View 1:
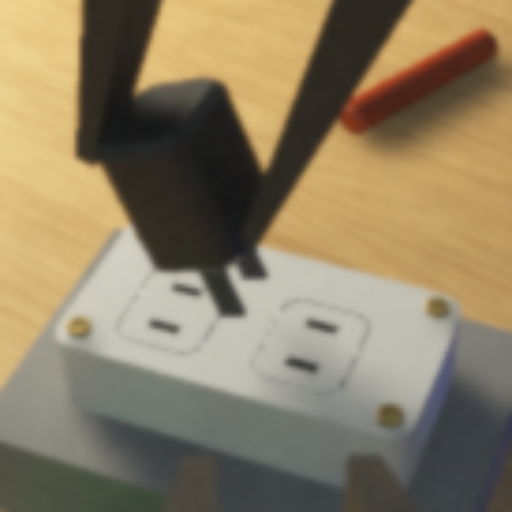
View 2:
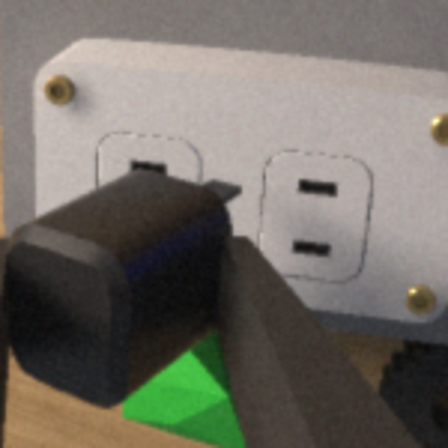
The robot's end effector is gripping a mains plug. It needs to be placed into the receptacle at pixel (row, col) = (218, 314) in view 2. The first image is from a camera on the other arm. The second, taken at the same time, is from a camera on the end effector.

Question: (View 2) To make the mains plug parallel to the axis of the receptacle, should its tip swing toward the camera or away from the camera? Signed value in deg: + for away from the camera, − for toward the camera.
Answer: +4
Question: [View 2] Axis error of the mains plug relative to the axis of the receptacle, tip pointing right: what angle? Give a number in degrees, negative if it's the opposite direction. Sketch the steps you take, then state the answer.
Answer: Tip at (225, 217)
50 mm back along its center line: (57, 323)
If it were straight, that would be at (169, 351)
The difference has a component of 118.7 px left
At about 6.84 px/mm, that's 118.7 / 6.84 = 17.4 mm
Its rear end leans asin(17.4 / 50) = 20° that way, so its tip points right
So: +20
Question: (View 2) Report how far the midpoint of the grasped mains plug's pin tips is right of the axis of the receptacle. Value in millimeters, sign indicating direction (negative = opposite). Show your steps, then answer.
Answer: Tip at (225, 217), receptacle at (314, 218)
Gap along the axis ≈ 7.8 mm
Pushed straight in, it lands at (232, 202)
Its miss has a component of 83.8 px left
Scale that way ≈ 5.15 px/mm
Offset = 83.8 / 5.15 = 16.3 mm
So: -16.3
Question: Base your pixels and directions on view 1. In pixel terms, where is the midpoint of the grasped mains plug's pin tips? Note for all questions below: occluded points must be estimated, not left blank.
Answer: (245, 297)
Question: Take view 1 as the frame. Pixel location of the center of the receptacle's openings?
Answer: (312, 345)
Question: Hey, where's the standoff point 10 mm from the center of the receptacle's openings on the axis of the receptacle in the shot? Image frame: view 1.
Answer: (312, 313)
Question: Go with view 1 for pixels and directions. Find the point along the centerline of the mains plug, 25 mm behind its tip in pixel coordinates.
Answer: (203, 208)
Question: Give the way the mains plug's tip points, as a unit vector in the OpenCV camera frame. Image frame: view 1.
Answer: [0.37, 0.68, 0.63]
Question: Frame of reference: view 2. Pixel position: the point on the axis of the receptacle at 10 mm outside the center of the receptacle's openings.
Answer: (310, 239)
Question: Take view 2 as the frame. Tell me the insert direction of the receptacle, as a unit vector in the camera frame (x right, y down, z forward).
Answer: [0.31, -0.40, 0.86]
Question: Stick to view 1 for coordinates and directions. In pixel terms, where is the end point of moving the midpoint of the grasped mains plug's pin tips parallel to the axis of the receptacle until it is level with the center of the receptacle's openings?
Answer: (246, 322)
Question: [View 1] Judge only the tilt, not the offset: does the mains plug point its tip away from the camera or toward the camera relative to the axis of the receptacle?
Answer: toward
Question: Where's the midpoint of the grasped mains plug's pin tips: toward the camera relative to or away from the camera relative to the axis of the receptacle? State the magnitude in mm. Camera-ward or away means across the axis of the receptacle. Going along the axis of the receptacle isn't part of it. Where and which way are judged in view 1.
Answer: 7.4 mm away
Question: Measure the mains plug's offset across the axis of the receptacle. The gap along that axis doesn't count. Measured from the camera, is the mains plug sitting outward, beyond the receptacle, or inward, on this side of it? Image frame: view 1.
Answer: Outward
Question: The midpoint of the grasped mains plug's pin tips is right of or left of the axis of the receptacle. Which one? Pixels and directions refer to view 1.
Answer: left
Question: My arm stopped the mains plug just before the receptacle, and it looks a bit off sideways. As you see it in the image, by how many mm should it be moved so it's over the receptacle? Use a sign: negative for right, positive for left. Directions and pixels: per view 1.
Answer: -14.6 mm
